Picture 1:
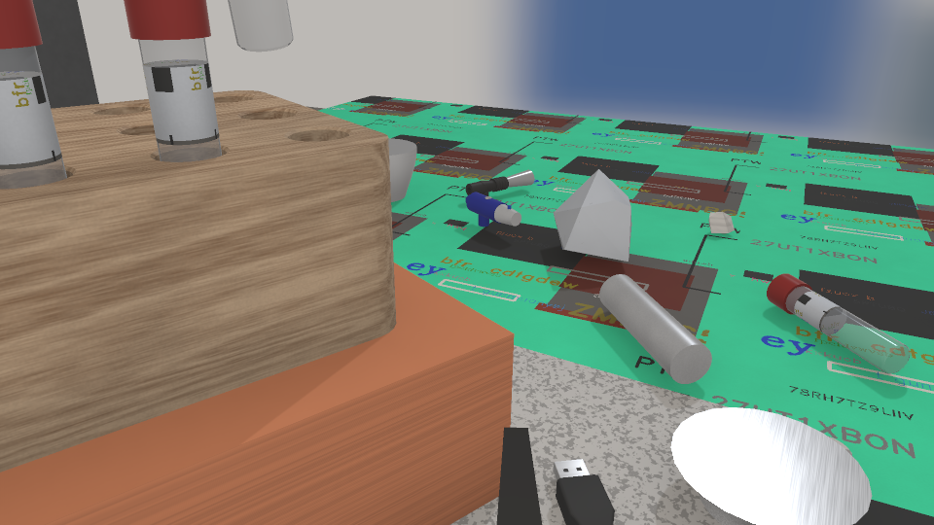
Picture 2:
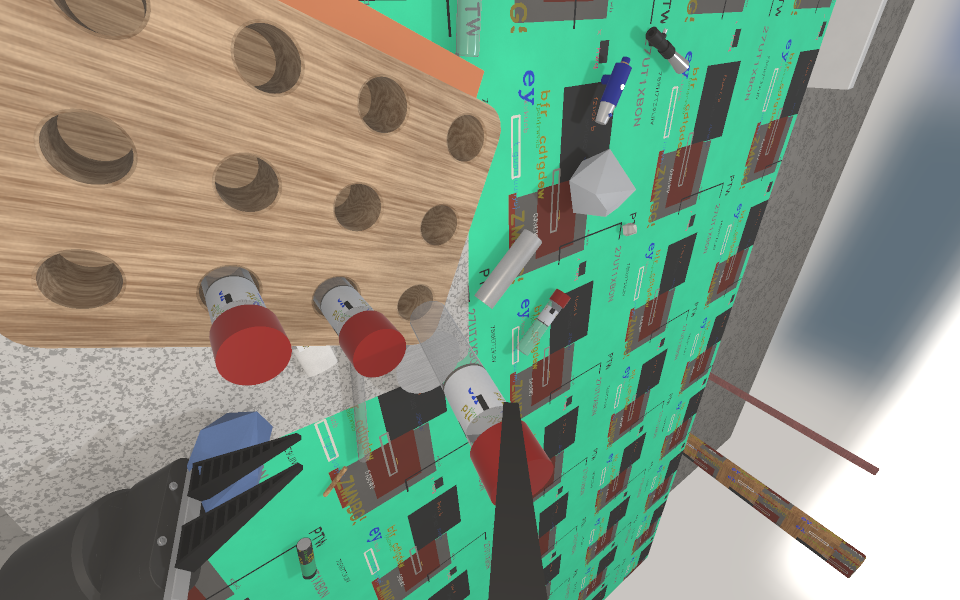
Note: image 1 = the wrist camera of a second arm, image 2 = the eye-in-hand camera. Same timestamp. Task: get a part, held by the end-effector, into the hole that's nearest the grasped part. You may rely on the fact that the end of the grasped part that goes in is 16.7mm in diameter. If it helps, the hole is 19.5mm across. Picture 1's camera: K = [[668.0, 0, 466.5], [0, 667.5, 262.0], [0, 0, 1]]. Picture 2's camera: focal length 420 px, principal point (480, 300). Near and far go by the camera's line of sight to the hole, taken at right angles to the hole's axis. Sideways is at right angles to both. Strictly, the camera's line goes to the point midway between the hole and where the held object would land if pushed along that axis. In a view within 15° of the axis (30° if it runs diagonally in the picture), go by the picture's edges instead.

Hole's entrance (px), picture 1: (318, 133)
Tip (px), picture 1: (266, 43)
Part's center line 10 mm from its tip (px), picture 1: (259, 9)
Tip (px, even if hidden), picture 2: (428, 316)
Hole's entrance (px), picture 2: (416, 303)
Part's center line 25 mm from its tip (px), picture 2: (449, 352)
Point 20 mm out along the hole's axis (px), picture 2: (436, 322)
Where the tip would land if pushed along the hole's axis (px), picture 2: (399, 289)
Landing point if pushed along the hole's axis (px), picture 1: (276, 134)
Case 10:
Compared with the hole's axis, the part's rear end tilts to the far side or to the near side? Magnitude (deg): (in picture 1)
Near side, 11°
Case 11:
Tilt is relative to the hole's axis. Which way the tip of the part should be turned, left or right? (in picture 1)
It should be turned to the left.
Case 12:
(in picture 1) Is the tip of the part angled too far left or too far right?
Too far right
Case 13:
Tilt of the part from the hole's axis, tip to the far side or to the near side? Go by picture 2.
Far side
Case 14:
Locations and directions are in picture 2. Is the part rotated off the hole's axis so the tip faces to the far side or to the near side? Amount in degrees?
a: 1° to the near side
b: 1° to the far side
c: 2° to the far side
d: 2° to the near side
c
